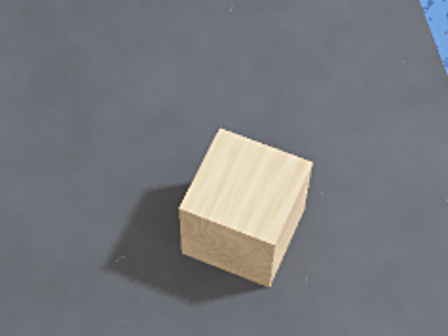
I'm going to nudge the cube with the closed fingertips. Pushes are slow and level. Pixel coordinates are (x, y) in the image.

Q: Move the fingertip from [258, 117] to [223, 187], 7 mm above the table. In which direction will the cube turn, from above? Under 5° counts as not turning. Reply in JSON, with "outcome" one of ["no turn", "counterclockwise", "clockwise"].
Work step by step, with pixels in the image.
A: In the image, it goes mostly down.
The center of mass is at [245, 209]. Projected to the push's height, it's at [244, 225].
The push's line passes left of the center of mass.
Pushing down, left of the center of mass, turns it counterclockwise.
Answer: {"outcome": "counterclockwise"}
